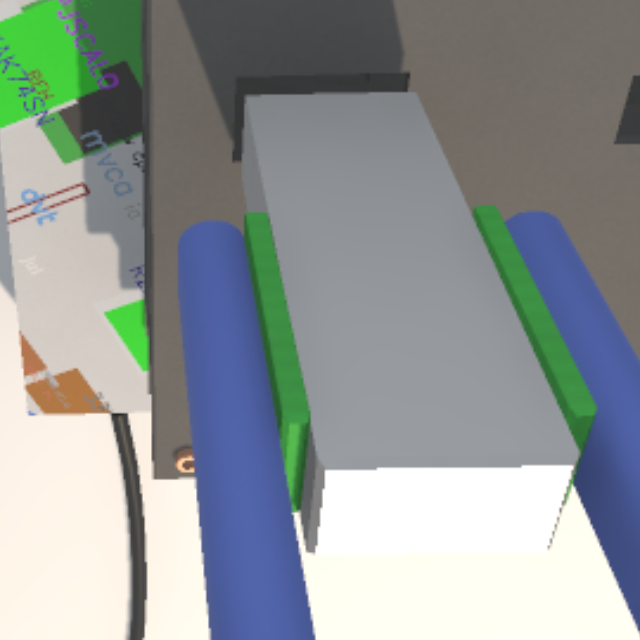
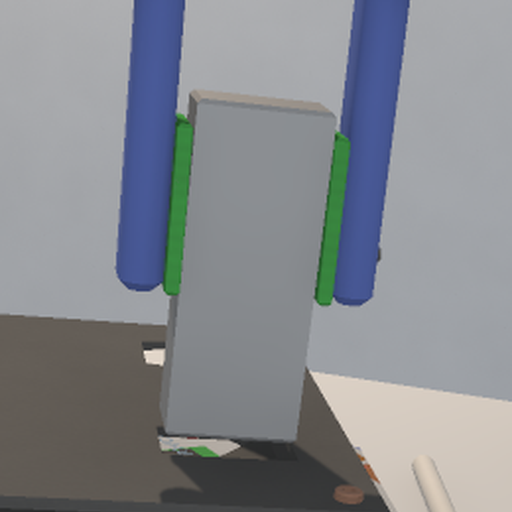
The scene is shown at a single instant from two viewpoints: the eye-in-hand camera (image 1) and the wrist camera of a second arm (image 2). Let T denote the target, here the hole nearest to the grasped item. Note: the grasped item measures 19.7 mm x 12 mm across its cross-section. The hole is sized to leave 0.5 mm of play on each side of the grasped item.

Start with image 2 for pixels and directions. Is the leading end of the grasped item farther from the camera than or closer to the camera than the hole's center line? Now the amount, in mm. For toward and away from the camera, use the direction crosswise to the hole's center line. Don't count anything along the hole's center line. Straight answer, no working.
0.0 mm

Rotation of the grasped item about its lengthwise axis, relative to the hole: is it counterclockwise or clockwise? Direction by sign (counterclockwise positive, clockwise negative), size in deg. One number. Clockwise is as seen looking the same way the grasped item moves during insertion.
0.0
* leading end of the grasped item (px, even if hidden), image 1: (325, 131)
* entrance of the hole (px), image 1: (319, 118)
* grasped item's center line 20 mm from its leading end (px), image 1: (360, 248)
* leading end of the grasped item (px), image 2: (226, 427)
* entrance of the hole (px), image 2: (226, 443)
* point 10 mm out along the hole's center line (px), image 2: (232, 381)
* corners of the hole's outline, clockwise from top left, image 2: (156, 426), (285, 433), (298, 461), (162, 454)
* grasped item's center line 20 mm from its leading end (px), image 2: (240, 300)
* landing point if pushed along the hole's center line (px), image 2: (224, 443)
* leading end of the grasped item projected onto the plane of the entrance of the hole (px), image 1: (321, 118)
